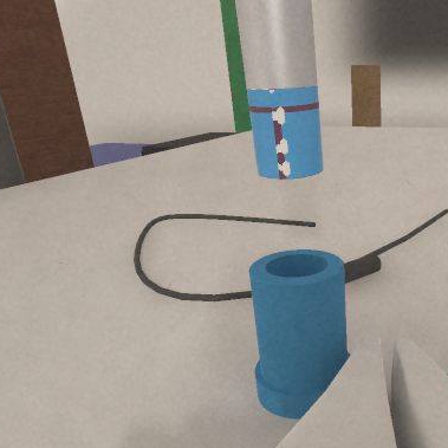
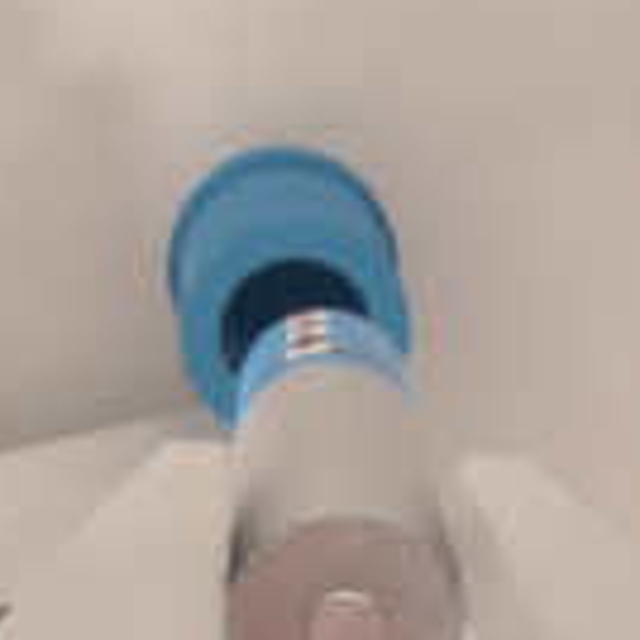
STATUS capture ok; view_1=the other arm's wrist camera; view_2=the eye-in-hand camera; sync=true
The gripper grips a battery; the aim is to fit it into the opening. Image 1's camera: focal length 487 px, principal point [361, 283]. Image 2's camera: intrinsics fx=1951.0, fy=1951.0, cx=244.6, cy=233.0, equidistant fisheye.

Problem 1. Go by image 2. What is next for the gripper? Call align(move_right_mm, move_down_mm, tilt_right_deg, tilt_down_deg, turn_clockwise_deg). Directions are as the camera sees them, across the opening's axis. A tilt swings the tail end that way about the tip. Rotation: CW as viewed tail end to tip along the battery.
align(-1.7, 0.5, 2, 0, 0)
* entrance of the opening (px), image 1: [296, 265]
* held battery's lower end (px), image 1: [291, 172]
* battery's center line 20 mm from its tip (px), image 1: [283, 95]
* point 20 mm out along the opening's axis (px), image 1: [291, 199]
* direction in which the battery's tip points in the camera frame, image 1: [0.04, 0.90, 0.43]
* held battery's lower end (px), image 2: [324, 392]
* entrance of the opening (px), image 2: [296, 333]
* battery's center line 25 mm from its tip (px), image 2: [330, 463]
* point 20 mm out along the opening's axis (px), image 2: [304, 378]
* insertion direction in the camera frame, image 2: [-0.02, -0.20, 0.98]
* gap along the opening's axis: 27.2 mm
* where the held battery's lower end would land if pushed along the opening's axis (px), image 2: [310, 329]
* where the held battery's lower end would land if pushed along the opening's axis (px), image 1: [298, 262]
